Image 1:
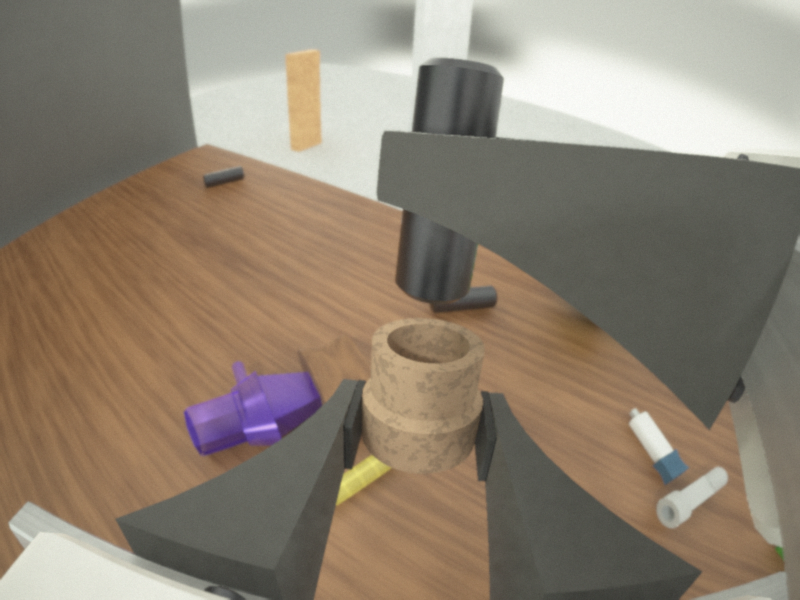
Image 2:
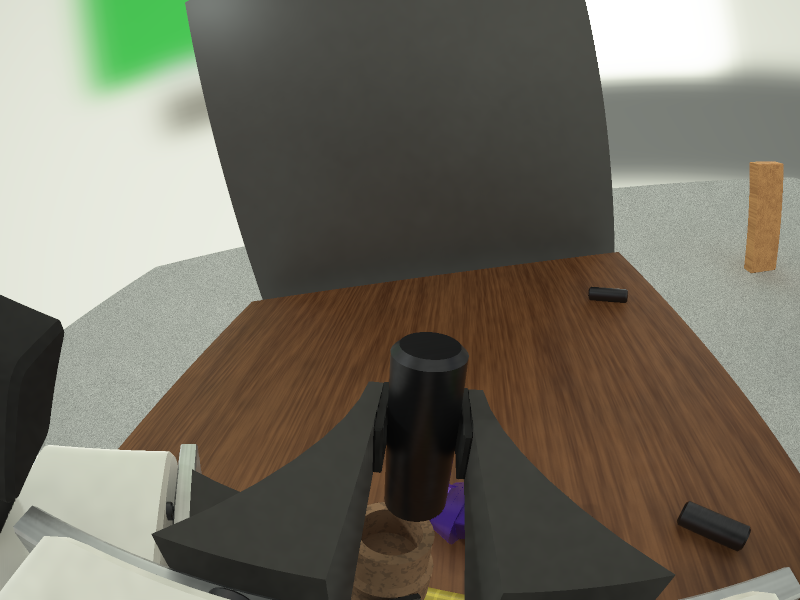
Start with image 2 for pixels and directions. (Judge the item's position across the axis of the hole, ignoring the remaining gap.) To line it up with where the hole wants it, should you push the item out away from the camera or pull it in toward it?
Pull in

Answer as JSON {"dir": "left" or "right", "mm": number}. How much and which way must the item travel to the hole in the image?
{"dir": "left", "mm": 4.5}

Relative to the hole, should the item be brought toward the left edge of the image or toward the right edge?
It should be brought toward the left edge.

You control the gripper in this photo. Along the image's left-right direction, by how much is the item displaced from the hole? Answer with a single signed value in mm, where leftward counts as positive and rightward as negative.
-4.5 mm

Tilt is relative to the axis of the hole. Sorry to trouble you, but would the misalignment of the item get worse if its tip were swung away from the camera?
Yes

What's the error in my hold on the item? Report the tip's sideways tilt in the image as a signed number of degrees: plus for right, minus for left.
2°
